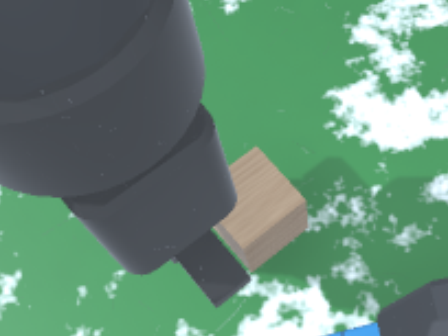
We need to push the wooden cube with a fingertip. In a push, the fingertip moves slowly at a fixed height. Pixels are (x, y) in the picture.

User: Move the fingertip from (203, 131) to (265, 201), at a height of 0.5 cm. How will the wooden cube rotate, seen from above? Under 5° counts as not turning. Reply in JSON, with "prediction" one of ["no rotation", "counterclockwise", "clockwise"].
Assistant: {"prediction": "clockwise"}
